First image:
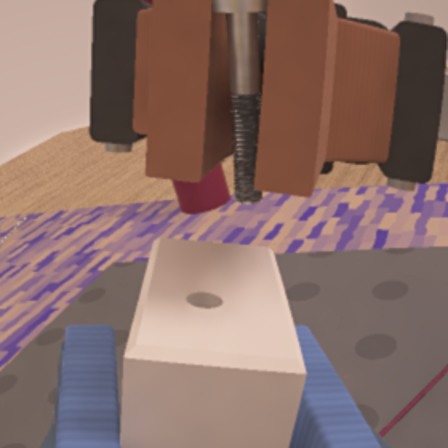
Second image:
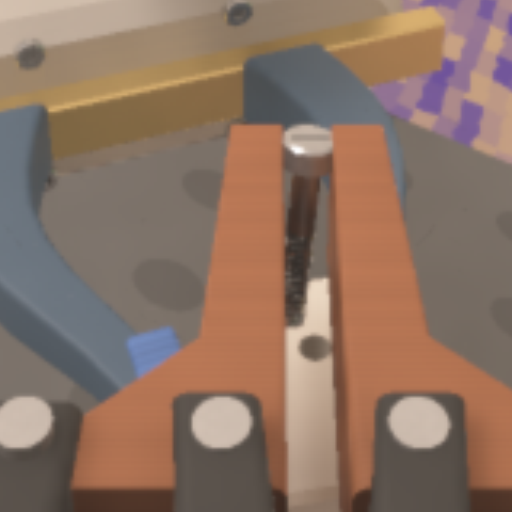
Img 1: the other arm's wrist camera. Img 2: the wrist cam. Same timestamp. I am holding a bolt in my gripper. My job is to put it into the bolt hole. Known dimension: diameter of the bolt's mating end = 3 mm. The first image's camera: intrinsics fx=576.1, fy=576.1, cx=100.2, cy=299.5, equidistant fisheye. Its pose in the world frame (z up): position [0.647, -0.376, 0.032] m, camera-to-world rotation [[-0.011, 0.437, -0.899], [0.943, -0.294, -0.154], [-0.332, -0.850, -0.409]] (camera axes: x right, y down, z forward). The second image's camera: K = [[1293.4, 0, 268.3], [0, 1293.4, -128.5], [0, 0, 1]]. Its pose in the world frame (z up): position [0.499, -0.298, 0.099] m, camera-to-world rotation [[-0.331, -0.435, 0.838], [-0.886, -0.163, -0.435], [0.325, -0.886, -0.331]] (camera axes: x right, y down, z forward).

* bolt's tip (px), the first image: x=248, y=199
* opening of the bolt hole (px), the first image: x=204, y=300
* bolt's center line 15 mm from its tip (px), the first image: x=243, y=51
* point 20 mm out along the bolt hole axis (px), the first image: x=221, y=97
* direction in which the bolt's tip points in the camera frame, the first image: [0.12, 0.83, 0.54]
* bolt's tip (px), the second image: x=290, y=320
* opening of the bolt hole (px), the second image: x=314, y=347
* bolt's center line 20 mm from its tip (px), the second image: x=309, y=153
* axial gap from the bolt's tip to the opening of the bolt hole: 0.96 cm
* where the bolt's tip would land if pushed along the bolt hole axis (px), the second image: x=290, y=384
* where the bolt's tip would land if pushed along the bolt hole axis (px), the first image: x=238, y=285
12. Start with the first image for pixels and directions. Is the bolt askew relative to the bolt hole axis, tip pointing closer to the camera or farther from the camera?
farther
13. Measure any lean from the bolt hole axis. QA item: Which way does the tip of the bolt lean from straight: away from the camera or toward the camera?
The tip leans 9° away from the camera.
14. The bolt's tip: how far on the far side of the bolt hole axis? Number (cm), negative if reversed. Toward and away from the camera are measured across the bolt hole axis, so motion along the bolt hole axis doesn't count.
+0.47
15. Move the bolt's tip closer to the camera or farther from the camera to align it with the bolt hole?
closer
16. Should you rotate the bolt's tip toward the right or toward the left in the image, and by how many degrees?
Toward the left, 6°
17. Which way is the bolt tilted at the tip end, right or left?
Right
